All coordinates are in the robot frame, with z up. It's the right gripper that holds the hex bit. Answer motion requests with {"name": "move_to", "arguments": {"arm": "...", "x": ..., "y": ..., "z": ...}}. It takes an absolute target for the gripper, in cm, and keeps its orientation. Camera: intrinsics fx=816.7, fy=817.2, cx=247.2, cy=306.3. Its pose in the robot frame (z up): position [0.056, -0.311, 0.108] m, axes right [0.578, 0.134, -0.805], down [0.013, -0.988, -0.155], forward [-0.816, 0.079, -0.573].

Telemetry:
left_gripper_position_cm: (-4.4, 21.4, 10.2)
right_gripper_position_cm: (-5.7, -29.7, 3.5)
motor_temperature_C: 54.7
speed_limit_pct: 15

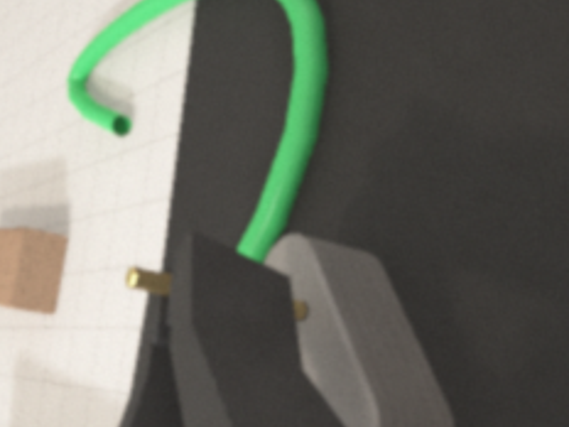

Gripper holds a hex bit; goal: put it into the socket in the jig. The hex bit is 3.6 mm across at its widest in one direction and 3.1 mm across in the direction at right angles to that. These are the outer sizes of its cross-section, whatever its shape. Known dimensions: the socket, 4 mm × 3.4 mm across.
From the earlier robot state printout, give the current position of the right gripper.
(-5.7, -29.7, 3.5)
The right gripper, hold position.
{"name": "move_to", "arguments": {"arm": "right", "x": -5.7, "y": -29.7, "z": 3.5}}
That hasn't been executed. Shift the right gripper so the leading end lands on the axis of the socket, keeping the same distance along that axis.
{"name": "move_to", "arguments": {"arm": "right", "x": -5.7, "y": -29.7, "z": 3.5}}
